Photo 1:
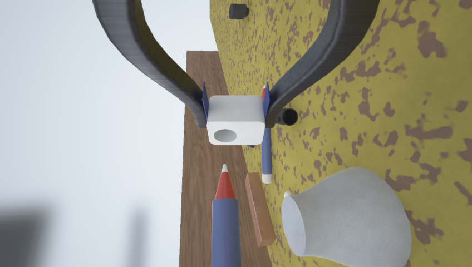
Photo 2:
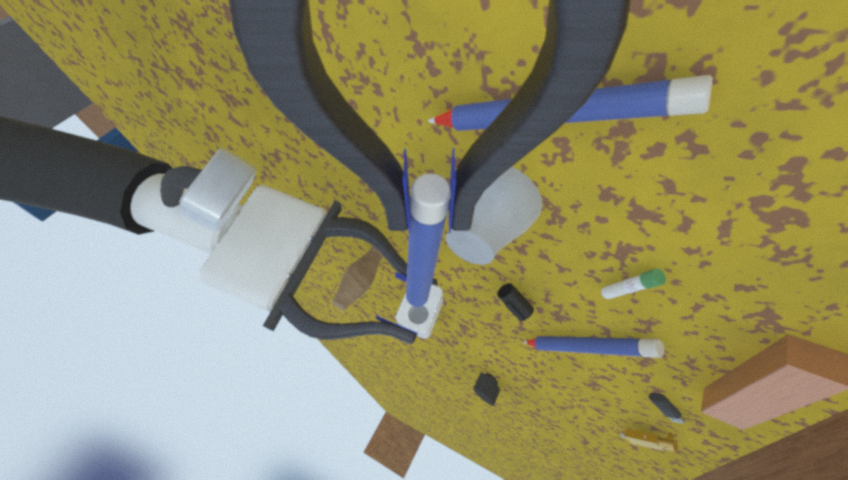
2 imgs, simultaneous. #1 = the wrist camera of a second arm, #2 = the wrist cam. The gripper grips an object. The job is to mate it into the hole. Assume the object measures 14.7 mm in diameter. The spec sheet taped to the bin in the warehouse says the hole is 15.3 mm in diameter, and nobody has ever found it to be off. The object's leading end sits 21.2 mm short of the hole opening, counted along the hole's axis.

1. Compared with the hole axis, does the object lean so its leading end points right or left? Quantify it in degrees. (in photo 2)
Left, 6°

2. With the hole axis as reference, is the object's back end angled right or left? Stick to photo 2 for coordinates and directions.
Right
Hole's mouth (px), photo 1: (225, 136)
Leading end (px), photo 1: (224, 164)
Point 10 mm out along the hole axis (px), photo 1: (224, 148)
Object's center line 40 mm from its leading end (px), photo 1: (226, 237)
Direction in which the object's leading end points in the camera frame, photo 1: [-0.05, -0.87, 0.49]
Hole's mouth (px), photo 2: (418, 314)
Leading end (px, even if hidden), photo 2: (416, 305)
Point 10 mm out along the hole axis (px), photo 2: (417, 310)
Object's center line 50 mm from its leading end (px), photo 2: (419, 280)
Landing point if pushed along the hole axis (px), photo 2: (418, 313)
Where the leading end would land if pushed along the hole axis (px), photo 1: (225, 136)
